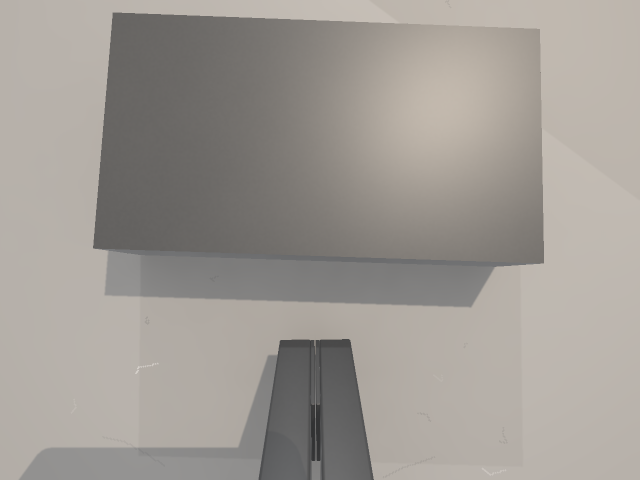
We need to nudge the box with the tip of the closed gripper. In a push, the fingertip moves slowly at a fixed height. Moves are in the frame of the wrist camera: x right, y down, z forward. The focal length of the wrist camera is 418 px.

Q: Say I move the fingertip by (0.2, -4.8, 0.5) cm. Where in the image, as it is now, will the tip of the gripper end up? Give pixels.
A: (324, 174)

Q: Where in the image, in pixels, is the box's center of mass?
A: (322, 152)

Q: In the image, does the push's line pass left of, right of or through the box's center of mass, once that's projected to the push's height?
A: Through it

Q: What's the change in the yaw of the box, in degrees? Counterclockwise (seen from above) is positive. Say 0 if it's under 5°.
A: 0

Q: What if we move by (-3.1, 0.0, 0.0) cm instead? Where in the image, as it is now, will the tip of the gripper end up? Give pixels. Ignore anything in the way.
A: (188, 368)

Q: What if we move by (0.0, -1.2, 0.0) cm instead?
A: (315, 318)
